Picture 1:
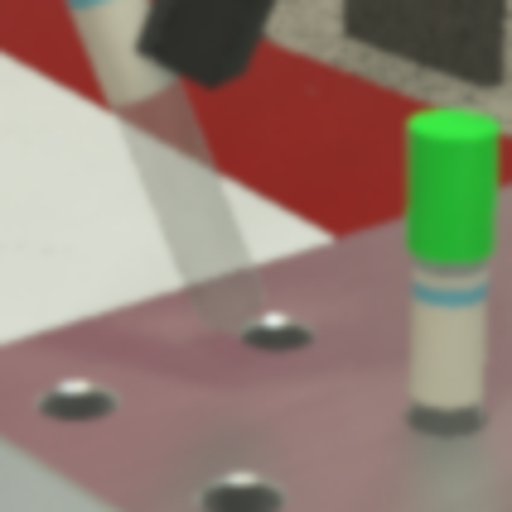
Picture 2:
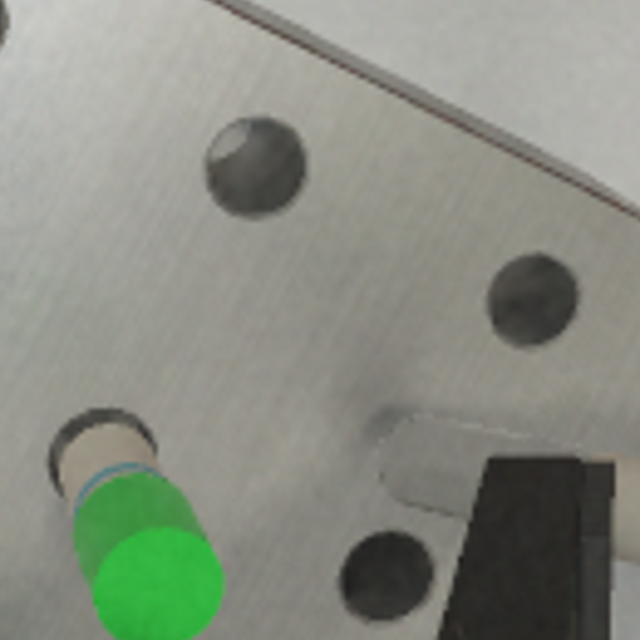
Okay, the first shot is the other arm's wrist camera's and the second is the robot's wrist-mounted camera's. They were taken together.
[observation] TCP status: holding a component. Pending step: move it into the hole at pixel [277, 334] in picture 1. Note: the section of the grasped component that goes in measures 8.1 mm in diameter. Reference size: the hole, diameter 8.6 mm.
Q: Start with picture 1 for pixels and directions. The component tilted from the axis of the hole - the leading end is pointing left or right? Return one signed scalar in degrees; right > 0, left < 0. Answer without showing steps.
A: 21
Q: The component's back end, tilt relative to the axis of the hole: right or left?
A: left
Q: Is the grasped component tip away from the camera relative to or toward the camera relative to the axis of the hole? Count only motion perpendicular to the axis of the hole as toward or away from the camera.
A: toward
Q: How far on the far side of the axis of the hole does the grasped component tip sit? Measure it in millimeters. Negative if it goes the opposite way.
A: -13
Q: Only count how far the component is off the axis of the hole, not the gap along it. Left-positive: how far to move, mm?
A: -4 mm
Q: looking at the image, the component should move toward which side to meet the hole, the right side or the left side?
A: the right side
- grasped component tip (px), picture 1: (239, 326)
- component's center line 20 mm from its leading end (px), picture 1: (176, 169)
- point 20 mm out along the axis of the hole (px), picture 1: (279, 177)
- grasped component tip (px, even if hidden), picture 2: (397, 456)
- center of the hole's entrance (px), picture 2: (388, 578)
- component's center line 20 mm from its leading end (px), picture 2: (530, 486)
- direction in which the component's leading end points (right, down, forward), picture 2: [-0.67, -0.03, 0.74]
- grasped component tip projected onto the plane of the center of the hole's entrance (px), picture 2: (380, 435)
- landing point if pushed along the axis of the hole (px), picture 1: (239, 381)
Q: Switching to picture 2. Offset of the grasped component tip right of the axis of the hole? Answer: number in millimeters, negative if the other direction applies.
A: 0
